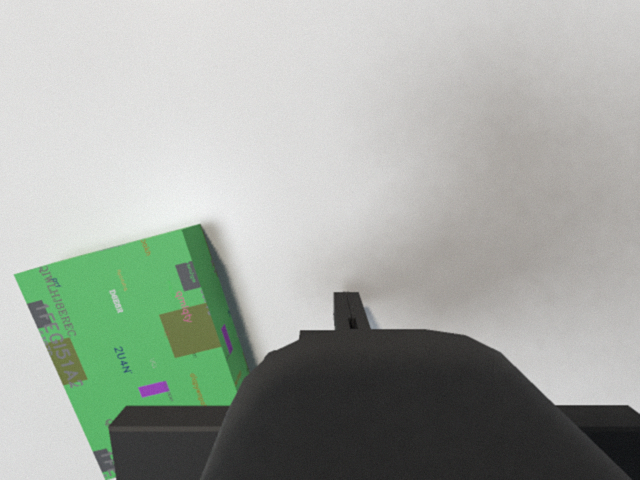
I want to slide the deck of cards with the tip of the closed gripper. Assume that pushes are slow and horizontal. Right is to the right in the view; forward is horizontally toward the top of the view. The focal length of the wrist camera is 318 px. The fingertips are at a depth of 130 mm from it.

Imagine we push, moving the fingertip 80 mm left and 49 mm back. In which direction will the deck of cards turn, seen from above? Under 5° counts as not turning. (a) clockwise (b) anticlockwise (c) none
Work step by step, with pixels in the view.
The push goes from [345, 302] to [160, 409].
In the view, it goes mostly left.
The center of mass is at [152, 352].
The push's line passes below the center of mass.
Pushing left, below the center of mass, turns it clockwise.
Answer: a
